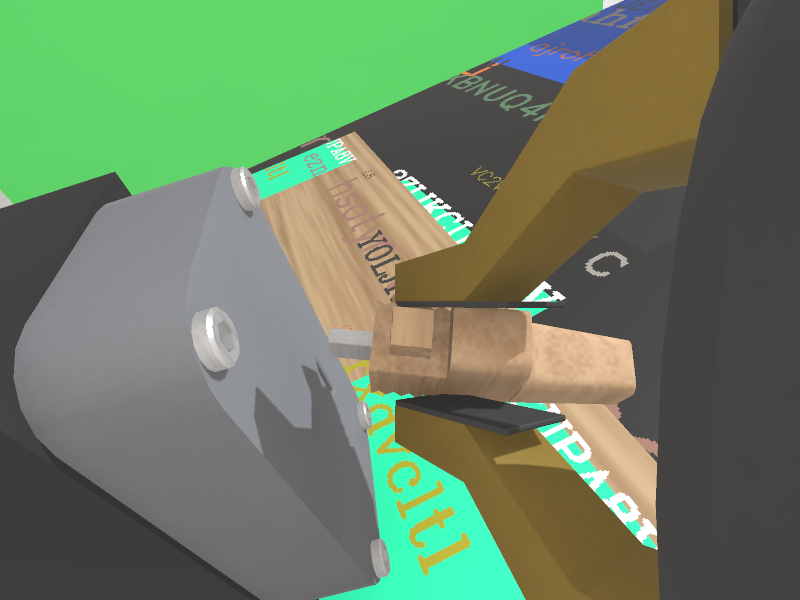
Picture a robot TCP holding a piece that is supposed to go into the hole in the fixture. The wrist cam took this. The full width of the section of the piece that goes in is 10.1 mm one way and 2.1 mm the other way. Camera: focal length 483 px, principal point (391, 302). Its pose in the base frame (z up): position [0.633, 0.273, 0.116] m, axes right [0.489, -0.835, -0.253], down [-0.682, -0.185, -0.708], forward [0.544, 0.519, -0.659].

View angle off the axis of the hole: 76°
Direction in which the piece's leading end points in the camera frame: [-0.99, -0.10, 0.03]
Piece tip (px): (331, 344)
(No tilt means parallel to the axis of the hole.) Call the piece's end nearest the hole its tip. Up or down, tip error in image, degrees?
Up 21°
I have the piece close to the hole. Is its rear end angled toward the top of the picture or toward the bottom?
Bottom
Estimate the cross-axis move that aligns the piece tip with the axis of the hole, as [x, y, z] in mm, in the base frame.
[3.0, 2.4, -12.3]
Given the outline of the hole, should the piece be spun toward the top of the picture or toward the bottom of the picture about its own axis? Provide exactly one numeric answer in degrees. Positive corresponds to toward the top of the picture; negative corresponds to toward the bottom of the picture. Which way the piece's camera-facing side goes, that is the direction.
23
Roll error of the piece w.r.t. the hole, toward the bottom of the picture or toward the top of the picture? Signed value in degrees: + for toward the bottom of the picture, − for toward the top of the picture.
23
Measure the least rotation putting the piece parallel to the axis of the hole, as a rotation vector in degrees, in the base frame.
[-14, -11, 13]
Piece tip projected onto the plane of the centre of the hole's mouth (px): (301, 352)
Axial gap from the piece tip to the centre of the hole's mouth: 5.4 mm
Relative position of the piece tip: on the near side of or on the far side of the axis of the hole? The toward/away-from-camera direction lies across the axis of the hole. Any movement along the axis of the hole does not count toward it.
Near side
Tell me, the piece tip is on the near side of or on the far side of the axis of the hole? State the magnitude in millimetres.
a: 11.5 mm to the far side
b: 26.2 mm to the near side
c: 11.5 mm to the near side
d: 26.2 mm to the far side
c
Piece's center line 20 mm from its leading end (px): (448, 355)
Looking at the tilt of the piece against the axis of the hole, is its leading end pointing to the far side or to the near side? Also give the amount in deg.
4° to the near side
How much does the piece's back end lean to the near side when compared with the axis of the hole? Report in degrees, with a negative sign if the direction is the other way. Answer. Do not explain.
-4
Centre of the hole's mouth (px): (325, 378)
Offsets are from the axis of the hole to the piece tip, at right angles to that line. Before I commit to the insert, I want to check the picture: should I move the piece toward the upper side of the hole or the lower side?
Move it toward the lower side in the picture.
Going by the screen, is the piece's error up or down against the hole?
The error is up on the screen.
